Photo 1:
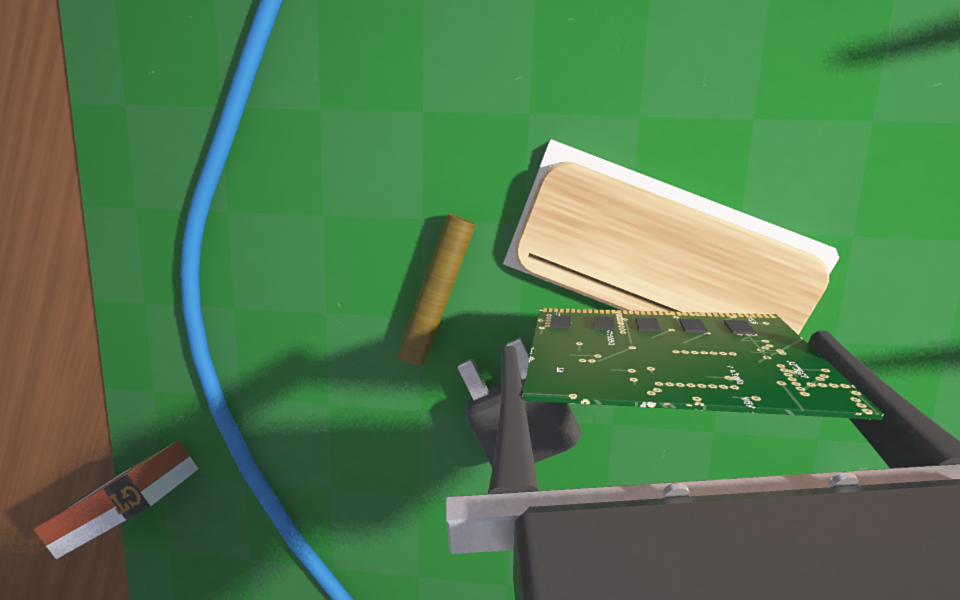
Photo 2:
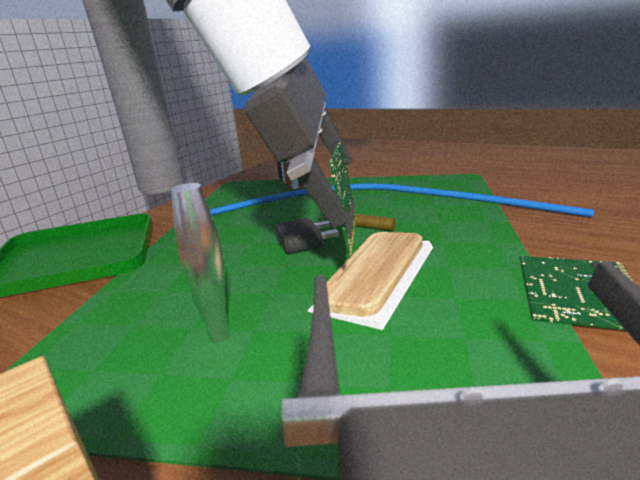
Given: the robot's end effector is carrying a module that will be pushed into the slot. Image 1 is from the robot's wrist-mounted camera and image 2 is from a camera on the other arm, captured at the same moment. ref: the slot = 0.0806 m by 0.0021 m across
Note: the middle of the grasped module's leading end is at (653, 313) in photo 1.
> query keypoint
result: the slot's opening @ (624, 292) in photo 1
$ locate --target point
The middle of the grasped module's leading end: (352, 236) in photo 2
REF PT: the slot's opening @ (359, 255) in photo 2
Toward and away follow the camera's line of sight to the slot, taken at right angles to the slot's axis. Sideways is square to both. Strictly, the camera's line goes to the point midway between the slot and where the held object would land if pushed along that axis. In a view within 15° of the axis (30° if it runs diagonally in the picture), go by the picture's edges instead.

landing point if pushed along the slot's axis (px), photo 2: (356, 259)
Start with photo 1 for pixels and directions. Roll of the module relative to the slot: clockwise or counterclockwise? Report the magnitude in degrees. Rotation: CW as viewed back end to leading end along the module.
counterclockwise, 21°
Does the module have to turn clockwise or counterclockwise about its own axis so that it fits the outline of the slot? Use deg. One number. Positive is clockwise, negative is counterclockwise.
21
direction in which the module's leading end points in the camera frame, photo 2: [0.20, 0.92, 0.34]
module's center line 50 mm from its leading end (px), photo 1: (681, 378)
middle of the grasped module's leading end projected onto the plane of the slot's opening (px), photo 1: (645, 297)
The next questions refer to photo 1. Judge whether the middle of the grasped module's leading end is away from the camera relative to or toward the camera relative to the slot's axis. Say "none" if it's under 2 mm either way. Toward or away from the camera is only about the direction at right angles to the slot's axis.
away
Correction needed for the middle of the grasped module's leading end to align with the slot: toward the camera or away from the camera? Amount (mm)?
toward, 5.4 mm
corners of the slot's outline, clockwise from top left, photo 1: (532, 253), (720, 326), (717, 331), (530, 258)
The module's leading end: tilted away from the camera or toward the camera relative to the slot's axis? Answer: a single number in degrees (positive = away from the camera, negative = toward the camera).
-1
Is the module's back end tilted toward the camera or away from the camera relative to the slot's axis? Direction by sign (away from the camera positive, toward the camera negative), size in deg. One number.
1
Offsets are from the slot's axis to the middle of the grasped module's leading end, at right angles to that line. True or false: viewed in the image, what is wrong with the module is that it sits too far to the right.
True
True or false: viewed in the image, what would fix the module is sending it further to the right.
False
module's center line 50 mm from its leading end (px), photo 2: (340, 170)
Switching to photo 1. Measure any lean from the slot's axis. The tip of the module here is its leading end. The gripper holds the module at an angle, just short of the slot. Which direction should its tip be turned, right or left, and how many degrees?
Left, 2 degrees
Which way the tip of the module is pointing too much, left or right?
It points too much to the right.
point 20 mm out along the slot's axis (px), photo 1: (631, 307)
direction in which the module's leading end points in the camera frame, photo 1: [0.15, -0.32, 0.94]
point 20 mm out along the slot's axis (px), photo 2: (355, 231)
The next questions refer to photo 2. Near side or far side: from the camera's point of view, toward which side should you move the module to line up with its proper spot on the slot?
Far side
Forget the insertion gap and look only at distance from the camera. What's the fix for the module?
Move it away from the camera.
